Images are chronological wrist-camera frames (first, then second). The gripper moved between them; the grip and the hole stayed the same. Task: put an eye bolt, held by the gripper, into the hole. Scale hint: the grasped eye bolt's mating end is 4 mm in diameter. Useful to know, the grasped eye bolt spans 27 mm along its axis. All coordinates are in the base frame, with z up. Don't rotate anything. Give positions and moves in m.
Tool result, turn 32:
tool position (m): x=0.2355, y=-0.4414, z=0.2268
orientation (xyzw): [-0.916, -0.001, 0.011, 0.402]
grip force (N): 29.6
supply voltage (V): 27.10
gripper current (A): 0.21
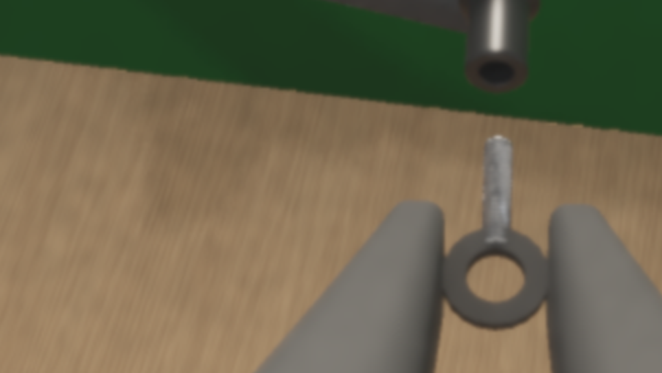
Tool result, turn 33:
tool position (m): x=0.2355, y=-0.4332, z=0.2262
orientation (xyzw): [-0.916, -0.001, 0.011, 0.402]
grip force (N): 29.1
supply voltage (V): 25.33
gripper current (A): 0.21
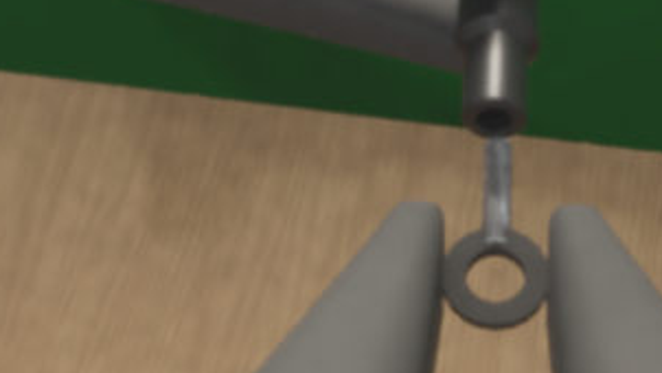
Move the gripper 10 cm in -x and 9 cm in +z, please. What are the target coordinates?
x=0.1355, y=-0.4332, z=0.3162
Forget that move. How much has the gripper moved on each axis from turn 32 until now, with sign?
x=0.0000, y=0.0082, z=-0.0006
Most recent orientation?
[-0.916, -0.001, 0.011, 0.402]
